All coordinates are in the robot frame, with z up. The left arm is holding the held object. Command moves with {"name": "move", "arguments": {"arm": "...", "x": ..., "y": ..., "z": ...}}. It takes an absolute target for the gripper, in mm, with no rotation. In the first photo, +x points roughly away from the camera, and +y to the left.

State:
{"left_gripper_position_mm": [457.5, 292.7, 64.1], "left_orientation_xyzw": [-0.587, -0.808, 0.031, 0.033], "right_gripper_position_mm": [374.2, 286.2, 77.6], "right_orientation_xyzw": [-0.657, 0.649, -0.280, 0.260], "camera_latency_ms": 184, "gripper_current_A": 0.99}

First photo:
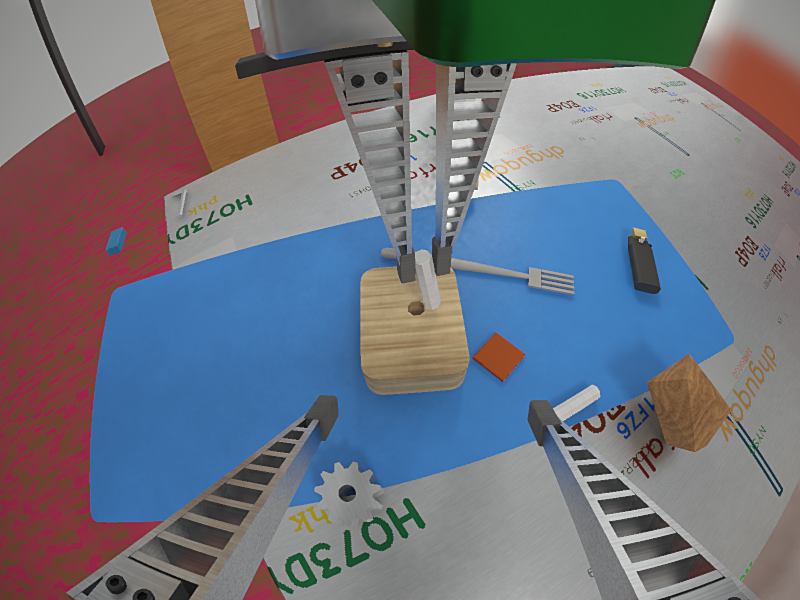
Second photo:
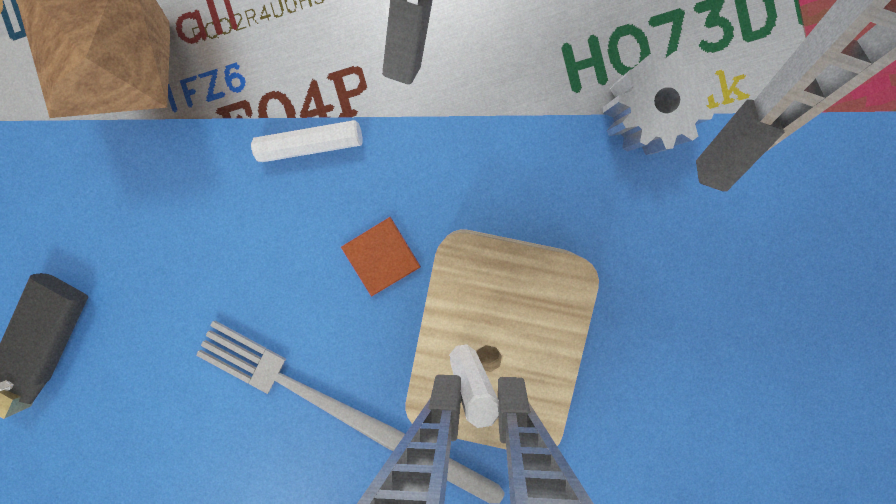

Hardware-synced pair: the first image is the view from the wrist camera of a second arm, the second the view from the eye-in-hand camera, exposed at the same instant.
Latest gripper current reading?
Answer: 0.99 A
